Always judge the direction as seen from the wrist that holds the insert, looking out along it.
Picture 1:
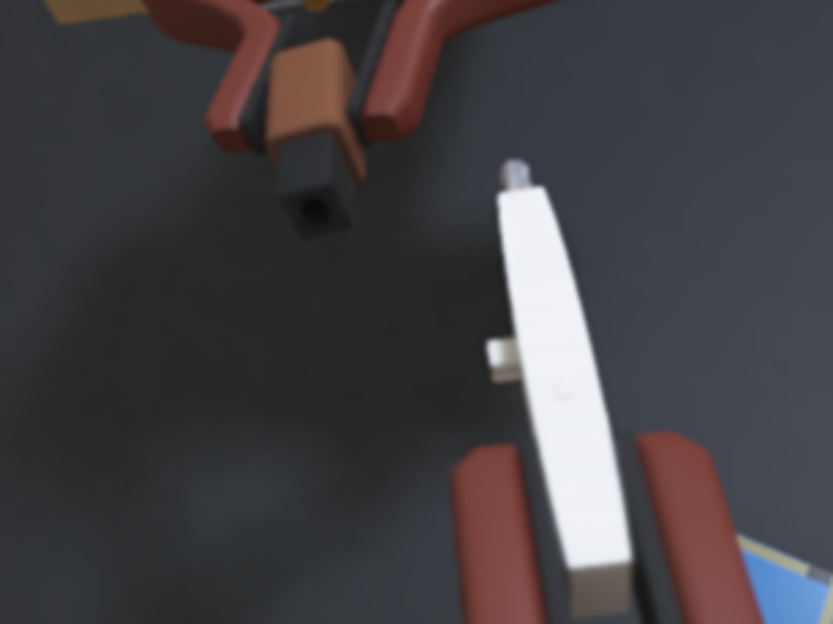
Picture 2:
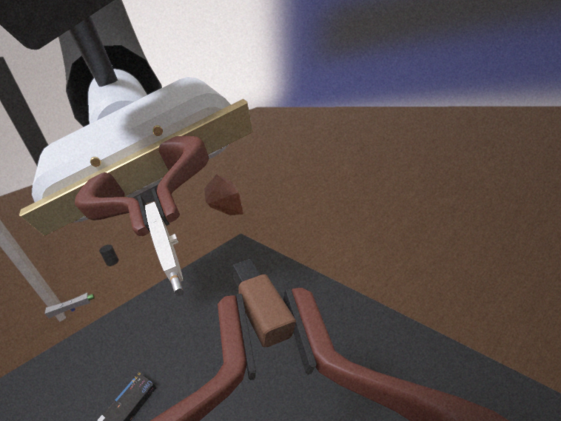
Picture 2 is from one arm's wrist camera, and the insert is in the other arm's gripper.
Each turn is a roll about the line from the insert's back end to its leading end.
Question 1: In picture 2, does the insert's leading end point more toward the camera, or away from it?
toward
